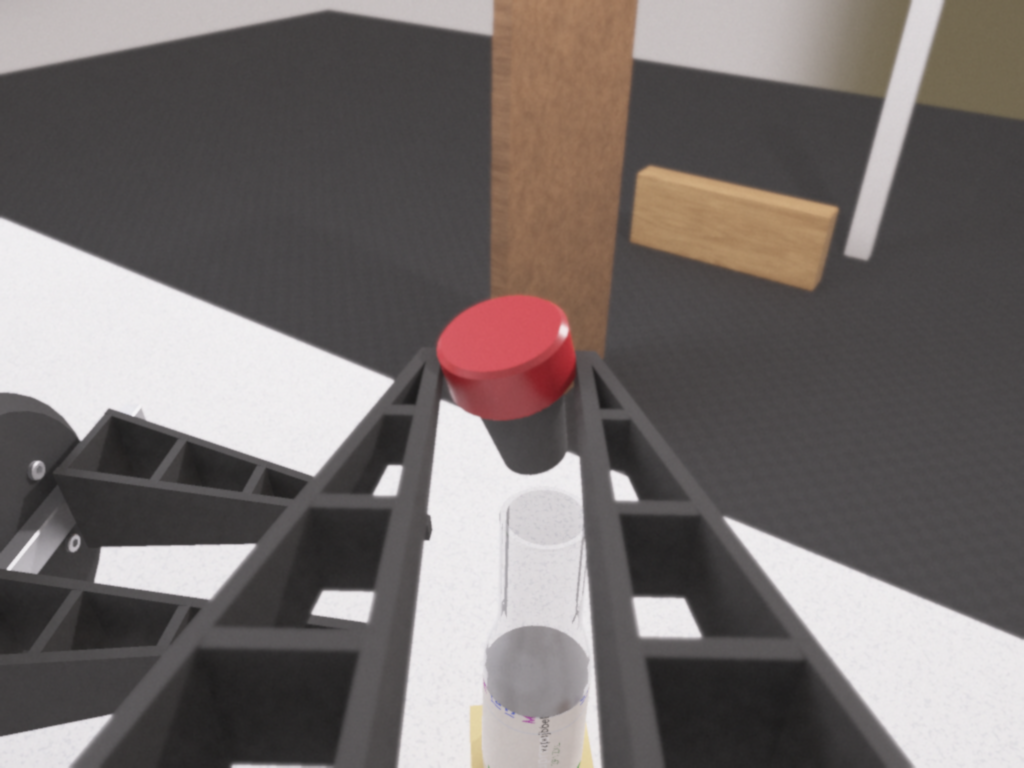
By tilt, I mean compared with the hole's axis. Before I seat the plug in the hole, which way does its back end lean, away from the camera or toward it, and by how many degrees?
Toward the camera, by 6 degrees.

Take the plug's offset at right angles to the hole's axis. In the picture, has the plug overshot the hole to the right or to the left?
It has overshot to the left.

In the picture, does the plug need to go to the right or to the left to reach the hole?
It needs to go to the right.

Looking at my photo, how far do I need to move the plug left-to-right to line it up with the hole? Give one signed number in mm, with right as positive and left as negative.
+3 mm

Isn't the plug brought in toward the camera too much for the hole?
Yes

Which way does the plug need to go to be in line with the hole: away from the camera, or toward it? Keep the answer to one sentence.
It needs to go away from the camera.

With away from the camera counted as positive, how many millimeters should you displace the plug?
4 mm

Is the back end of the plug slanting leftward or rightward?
It slants leftward.

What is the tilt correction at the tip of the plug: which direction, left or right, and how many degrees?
Left, 13°

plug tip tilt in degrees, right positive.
13
